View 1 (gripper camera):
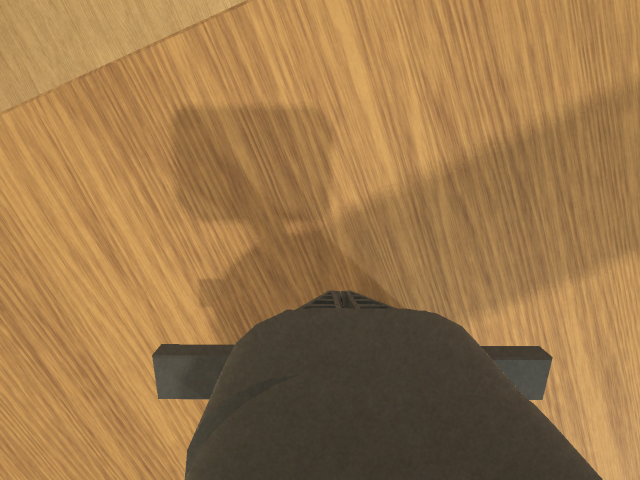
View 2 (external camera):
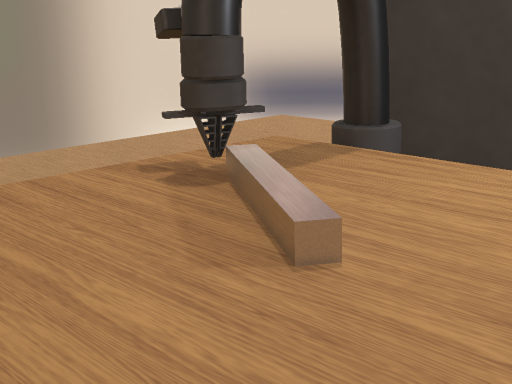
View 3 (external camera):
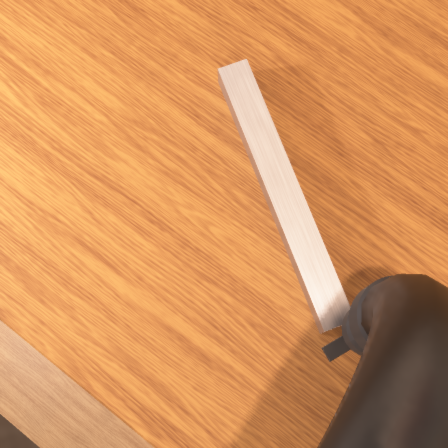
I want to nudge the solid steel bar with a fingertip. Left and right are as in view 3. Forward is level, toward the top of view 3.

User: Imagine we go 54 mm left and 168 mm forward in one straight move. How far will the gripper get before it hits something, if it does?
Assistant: About 6 mm
